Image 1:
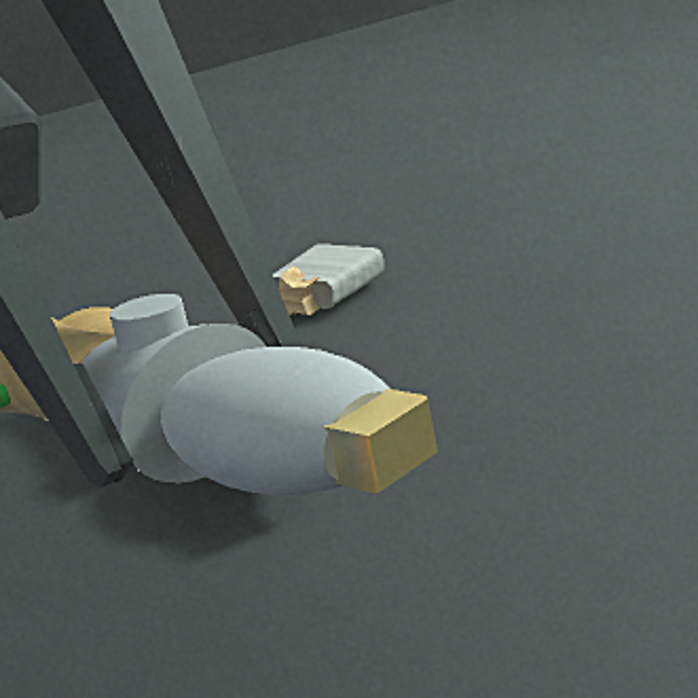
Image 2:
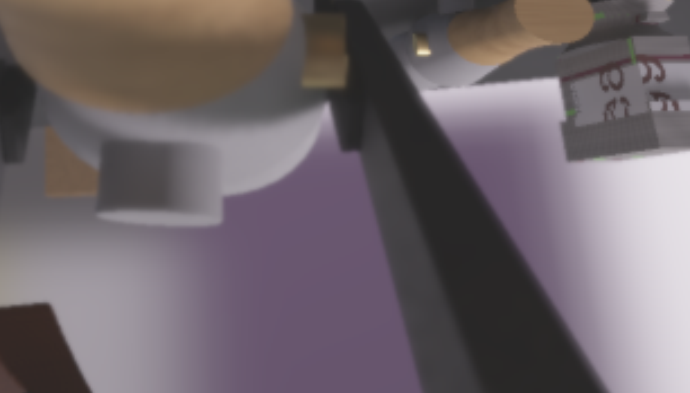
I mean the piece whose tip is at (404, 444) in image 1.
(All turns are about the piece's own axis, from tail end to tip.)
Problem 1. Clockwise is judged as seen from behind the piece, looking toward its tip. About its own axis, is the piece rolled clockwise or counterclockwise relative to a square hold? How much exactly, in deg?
clockwise, 5°

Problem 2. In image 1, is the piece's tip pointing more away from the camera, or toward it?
toward
